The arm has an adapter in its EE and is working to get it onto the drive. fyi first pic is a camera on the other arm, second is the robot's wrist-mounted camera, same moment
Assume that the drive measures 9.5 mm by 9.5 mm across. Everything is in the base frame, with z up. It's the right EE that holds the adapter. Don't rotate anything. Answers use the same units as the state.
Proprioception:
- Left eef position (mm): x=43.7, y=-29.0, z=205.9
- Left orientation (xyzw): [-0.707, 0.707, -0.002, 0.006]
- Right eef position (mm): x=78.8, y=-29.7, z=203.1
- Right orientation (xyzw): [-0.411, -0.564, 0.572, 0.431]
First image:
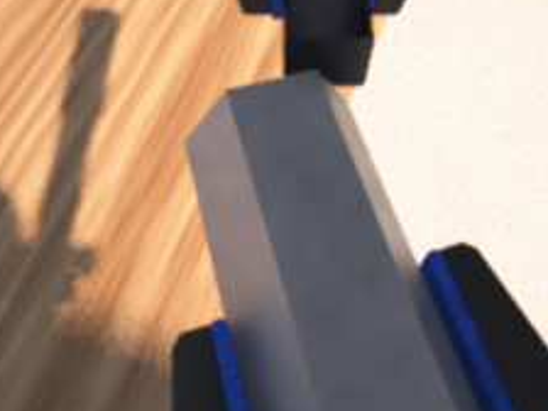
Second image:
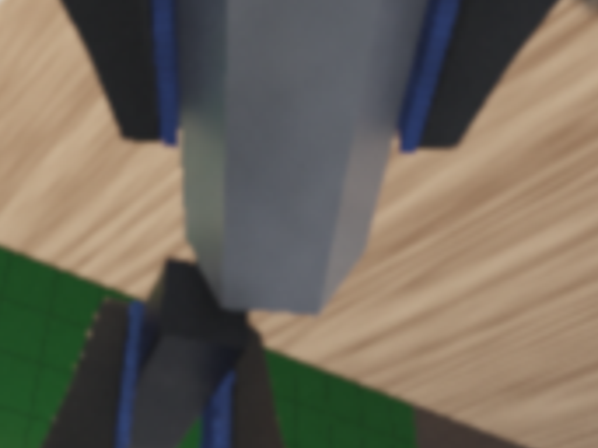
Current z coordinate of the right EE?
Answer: 203.1
